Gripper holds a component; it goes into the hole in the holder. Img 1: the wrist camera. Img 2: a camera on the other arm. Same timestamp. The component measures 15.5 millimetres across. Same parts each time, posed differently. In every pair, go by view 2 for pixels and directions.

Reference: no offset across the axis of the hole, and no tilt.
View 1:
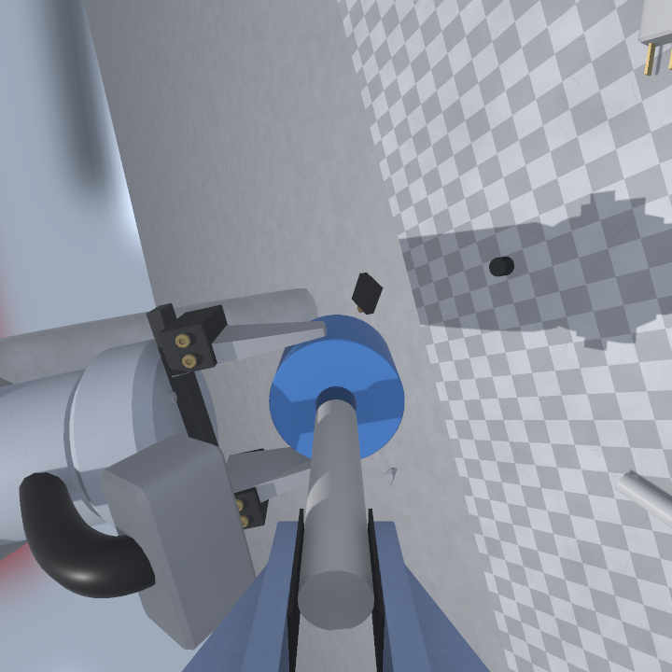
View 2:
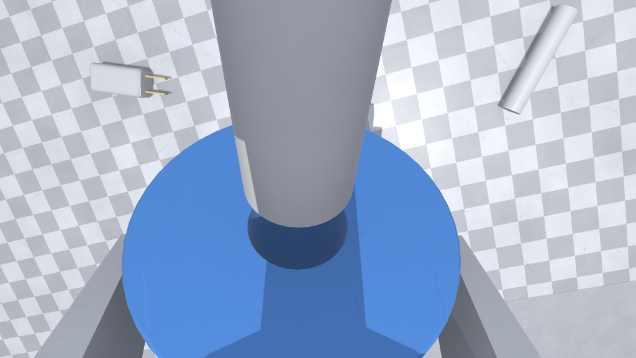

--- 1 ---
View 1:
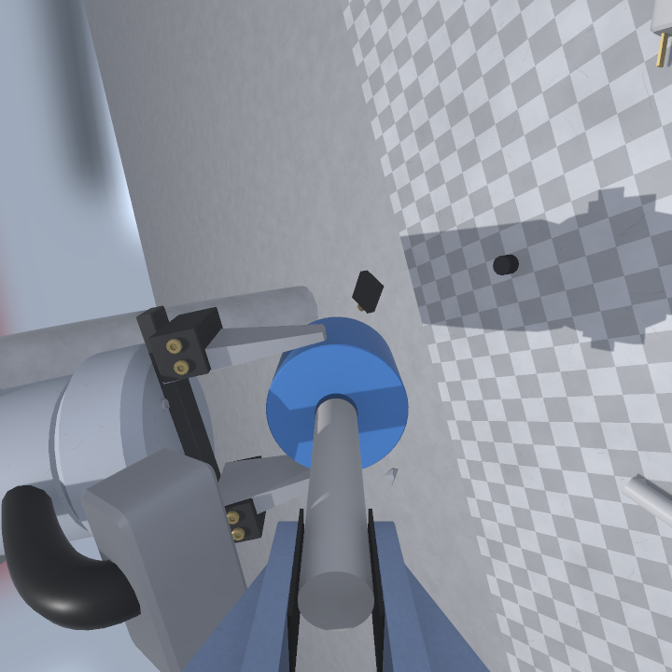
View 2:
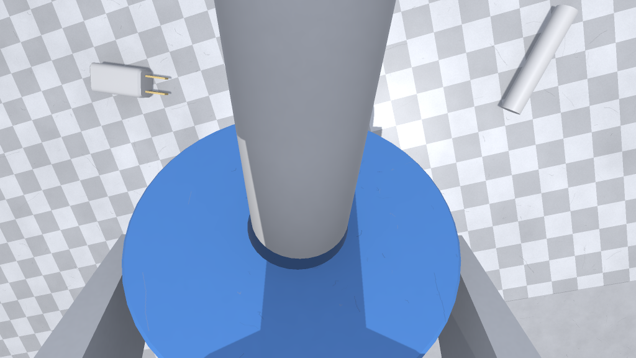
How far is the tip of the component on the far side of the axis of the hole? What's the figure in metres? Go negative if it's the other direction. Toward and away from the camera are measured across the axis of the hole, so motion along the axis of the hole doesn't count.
0.000
